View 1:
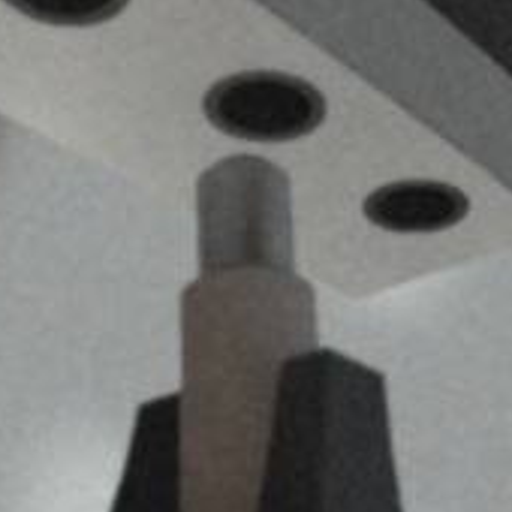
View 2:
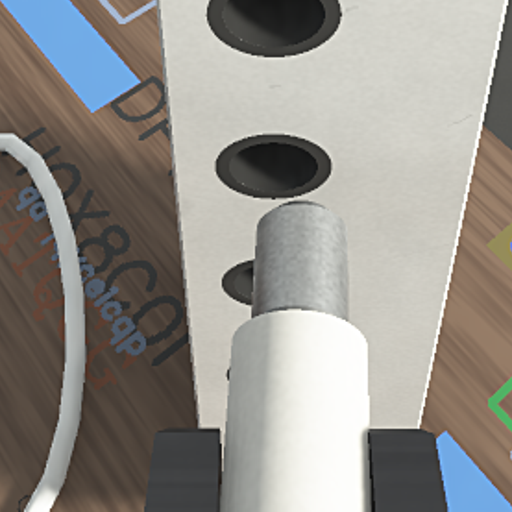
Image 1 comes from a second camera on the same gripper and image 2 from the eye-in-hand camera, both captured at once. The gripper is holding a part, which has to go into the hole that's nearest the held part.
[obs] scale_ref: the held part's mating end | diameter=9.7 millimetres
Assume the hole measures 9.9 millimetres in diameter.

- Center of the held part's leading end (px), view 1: (242, 171)
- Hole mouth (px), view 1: (264, 108)
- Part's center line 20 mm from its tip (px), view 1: (249, 354)
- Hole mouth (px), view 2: (273, 167)
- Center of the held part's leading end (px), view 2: (302, 219)
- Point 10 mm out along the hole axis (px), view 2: (273, 252)
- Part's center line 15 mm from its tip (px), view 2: (298, 357)
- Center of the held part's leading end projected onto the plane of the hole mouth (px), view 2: (300, 166)
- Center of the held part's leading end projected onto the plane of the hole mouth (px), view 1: (245, 120)
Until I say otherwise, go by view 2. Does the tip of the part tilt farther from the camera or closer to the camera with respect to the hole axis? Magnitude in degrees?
4.3° farther
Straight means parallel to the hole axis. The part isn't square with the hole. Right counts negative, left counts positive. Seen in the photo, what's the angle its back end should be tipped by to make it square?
-2.5°
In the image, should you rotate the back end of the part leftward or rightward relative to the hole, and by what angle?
Rightward, 2.5°
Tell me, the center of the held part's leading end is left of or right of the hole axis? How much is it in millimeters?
3.1 mm right
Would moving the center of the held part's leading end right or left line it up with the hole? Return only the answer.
Left
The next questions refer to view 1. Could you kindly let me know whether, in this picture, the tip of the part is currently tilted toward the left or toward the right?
The tip is tilted toward the left.
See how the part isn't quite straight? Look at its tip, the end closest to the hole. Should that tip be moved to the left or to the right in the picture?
Right
